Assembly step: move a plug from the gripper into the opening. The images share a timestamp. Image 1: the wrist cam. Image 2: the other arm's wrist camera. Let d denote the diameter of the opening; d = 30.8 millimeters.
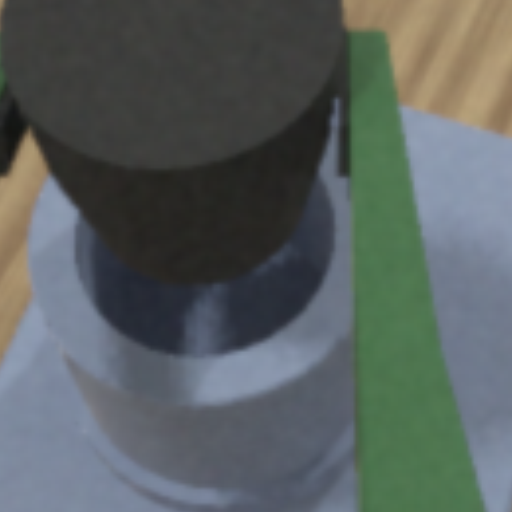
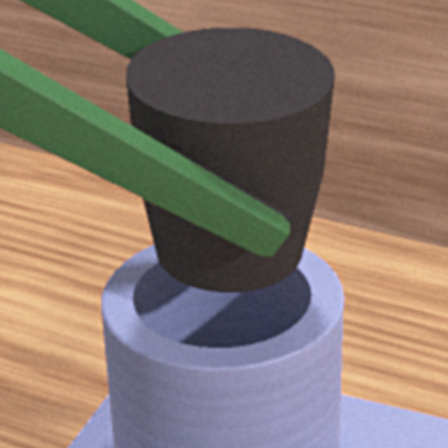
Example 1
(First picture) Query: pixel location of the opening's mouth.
(204, 231)
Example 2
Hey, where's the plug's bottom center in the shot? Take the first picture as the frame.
(198, 185)
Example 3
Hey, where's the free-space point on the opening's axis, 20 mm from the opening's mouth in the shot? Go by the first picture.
(187, 151)
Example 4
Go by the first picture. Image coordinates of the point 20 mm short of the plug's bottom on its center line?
(183, 90)
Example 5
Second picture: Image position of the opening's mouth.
(222, 294)
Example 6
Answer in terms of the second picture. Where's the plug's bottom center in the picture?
(229, 250)
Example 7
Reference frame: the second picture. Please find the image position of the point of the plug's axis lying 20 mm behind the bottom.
(229, 145)
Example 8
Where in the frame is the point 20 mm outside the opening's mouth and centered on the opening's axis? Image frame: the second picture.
(218, 193)
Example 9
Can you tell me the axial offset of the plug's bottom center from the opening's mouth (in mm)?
9.1
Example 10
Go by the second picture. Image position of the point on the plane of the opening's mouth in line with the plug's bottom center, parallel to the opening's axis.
(230, 294)
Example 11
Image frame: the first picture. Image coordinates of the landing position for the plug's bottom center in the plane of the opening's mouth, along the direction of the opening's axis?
(206, 219)
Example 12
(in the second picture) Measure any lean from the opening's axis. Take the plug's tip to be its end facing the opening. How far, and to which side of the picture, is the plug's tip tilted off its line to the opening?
2° to the left
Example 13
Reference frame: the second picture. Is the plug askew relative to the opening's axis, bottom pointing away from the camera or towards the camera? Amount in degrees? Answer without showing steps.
1° away
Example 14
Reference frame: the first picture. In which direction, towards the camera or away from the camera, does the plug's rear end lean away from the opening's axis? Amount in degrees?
1° away
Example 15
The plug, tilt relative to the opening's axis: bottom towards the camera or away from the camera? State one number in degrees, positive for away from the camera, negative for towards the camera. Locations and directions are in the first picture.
-1
